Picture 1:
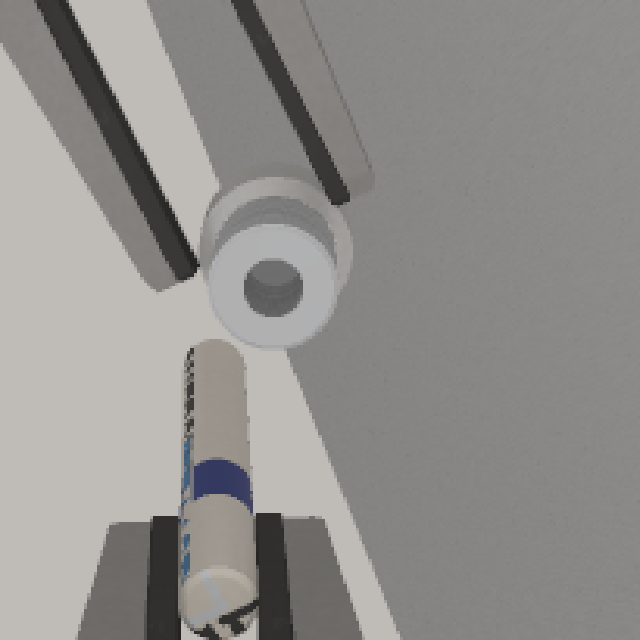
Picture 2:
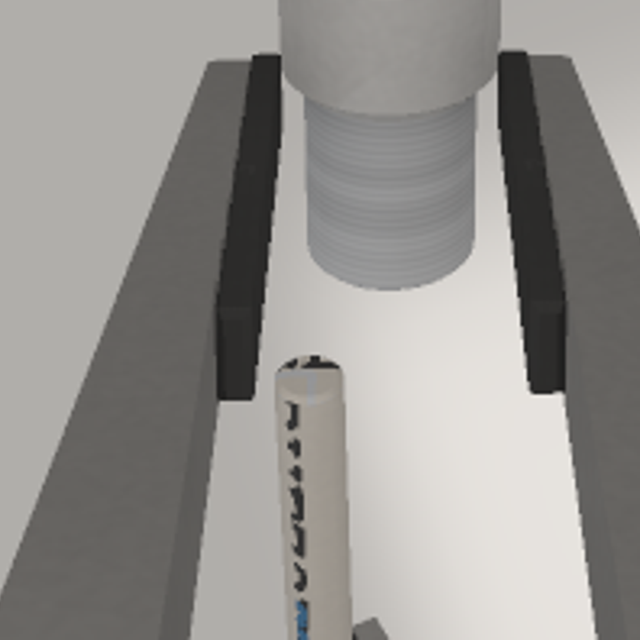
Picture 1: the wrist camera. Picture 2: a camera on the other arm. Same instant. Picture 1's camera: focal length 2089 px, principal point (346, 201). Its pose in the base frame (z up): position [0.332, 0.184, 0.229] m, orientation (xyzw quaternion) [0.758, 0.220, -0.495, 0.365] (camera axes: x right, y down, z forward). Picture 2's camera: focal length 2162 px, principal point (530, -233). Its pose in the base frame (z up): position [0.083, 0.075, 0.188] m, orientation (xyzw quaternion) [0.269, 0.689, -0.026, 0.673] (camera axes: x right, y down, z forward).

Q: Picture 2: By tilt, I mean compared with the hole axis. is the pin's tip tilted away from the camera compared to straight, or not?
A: no
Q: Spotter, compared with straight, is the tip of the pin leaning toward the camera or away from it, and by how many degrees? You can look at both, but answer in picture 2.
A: Toward the camera, 5°
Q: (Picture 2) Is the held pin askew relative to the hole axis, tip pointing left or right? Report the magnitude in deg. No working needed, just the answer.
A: Left, 1°
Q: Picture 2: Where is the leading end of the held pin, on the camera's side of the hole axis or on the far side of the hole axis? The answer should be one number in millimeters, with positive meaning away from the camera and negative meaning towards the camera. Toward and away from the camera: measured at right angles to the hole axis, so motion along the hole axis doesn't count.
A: 1.4
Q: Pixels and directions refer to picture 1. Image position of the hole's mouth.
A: (273, 288)
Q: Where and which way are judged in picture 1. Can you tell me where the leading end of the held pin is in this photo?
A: (213, 365)
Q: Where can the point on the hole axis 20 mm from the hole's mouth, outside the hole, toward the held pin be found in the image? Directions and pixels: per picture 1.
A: (269, 348)
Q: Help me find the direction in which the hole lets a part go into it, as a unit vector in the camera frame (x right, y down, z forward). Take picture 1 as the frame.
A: [-0.02, -0.19, 0.98]
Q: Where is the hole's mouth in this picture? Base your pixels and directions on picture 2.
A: (391, 244)
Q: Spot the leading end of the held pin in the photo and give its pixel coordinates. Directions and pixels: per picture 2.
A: (308, 375)
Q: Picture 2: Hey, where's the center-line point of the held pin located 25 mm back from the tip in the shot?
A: (319, 629)
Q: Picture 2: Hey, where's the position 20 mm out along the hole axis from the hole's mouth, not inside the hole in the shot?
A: (392, 481)
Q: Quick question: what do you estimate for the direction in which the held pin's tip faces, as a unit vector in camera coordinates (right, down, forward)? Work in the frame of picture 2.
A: [0.01, -0.89, -0.45]
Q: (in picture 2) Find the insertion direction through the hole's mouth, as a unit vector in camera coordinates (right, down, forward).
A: [0.02, -0.93, -0.38]
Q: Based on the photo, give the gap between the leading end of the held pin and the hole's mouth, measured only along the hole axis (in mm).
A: 11.6 mm
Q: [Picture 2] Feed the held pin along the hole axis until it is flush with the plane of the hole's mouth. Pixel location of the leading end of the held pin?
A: (305, 235)
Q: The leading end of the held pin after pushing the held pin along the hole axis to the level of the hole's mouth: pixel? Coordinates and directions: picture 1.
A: (219, 329)
